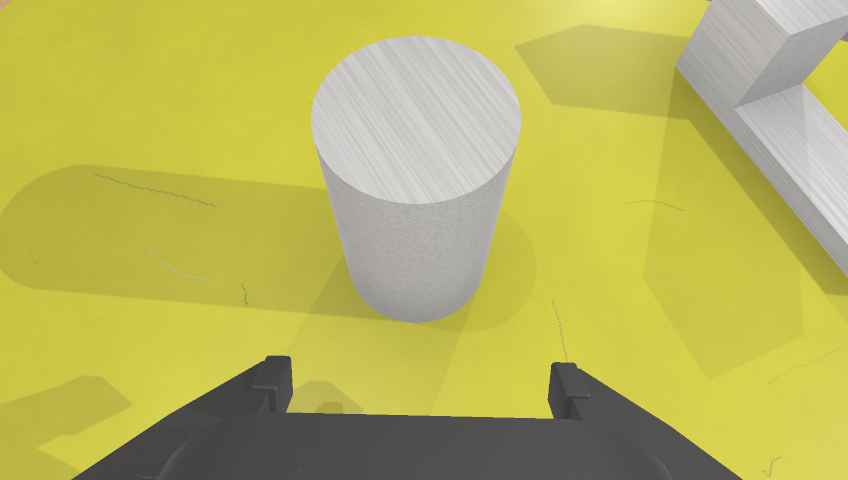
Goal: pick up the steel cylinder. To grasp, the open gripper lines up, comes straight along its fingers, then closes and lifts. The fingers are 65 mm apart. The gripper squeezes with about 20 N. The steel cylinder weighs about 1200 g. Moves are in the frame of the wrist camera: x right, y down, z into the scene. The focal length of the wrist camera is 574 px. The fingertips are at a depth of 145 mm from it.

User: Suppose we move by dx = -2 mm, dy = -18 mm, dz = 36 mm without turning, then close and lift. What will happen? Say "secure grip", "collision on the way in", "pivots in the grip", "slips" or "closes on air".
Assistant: slips

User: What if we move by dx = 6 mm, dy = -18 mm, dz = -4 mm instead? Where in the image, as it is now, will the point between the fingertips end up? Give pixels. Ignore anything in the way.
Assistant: (443, 311)

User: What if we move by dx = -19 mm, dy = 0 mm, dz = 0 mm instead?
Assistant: (345, 378)

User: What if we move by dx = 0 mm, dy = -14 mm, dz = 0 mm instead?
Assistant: (420, 324)

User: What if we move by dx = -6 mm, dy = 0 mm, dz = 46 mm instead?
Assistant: (402, 345)

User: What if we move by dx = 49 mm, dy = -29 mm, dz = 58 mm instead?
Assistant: (560, 257)
